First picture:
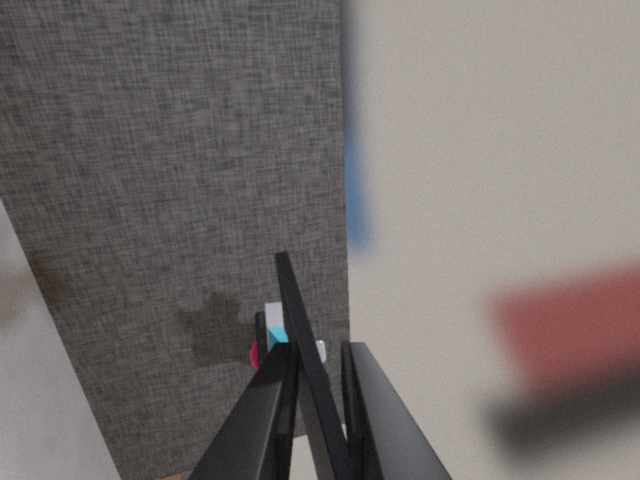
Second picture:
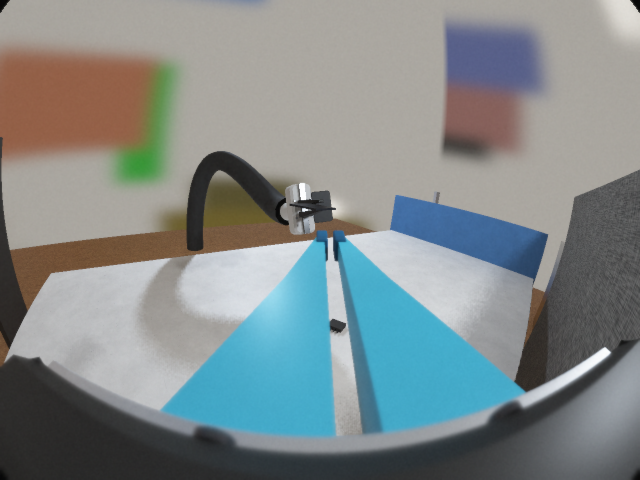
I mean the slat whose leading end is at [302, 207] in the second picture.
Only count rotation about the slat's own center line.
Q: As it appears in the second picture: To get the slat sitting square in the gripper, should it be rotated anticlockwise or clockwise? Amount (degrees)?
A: anticlockwise, 16°
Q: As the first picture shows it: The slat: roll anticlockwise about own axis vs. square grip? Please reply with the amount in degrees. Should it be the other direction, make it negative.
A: 16
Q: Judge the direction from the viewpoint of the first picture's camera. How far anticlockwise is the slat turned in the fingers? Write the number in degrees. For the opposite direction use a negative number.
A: 16
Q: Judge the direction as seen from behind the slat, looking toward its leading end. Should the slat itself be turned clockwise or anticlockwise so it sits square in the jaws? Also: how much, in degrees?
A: clockwise, 16°
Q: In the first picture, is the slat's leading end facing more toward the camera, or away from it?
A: away
